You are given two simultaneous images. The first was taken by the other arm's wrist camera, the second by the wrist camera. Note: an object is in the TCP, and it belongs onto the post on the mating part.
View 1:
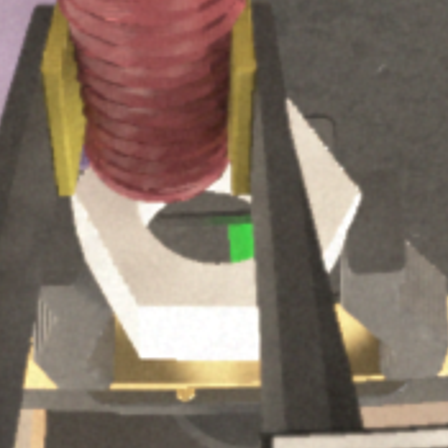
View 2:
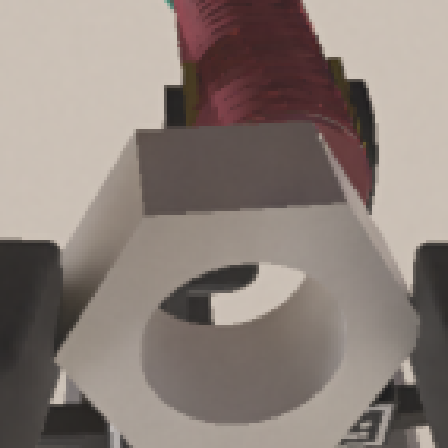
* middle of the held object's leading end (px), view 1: (217, 191)
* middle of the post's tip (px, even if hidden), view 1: (160, 140)
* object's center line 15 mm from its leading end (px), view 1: (212, 237)
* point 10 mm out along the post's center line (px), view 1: (162, 176)
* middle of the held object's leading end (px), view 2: (223, 253)
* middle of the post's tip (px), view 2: (286, 192)
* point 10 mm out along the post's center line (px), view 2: (298, 234)
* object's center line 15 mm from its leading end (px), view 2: (238, 321)
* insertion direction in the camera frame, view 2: [-0.08, -0.37, 0.93]
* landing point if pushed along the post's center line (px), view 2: (221, 240)
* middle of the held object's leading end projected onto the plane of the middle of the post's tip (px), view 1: (217, 180)

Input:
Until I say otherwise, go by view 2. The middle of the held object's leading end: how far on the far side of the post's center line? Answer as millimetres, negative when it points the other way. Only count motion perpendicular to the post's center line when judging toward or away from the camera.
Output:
5.4

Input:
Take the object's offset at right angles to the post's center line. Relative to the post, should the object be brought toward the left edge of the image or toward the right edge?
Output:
It should be brought toward the right edge.

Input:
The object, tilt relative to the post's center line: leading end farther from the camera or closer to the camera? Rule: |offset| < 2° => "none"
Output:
none

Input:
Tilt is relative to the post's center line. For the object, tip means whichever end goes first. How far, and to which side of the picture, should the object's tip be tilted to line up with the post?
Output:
2° to the right

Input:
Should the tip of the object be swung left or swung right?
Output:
It should be swung right.

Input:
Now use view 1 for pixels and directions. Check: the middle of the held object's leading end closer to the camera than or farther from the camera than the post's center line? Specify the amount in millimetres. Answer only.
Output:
7.4 mm closer
